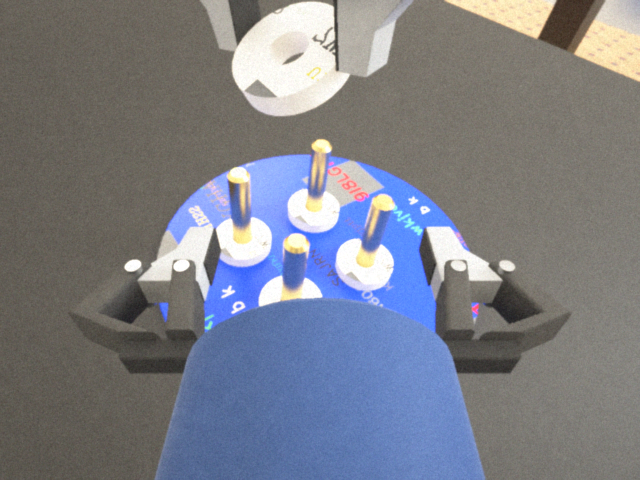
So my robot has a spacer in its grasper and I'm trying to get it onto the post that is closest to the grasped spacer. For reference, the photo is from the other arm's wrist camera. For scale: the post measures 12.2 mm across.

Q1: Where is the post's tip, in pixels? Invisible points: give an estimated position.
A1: (296, 240)

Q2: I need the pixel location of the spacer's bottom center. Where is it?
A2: (297, 68)

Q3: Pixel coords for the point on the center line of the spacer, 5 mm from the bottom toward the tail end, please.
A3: (291, 55)

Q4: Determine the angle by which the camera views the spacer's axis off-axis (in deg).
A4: 51

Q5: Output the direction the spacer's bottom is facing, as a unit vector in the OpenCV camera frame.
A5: [0.30, 0.38, 0.88]

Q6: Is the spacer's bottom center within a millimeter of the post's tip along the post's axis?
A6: No

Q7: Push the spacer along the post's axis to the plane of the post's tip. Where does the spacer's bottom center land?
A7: (286, 241)

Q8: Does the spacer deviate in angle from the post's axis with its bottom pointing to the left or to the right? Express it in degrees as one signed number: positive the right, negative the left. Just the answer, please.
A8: +23

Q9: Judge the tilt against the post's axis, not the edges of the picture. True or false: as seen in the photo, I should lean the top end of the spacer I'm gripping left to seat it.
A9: False

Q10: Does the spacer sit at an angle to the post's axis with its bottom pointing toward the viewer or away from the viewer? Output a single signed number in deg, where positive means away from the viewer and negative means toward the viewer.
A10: +19

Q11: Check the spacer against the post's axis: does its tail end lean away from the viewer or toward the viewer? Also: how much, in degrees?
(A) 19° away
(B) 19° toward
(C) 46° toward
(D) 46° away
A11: B

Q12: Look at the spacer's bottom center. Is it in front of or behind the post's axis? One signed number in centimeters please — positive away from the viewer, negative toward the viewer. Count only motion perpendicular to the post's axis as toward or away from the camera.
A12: -0.12

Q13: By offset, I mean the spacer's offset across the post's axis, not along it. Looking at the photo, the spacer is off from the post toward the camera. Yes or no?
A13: Yes

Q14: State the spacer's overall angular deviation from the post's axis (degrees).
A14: 30

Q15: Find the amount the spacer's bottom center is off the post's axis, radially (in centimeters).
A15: 0.49
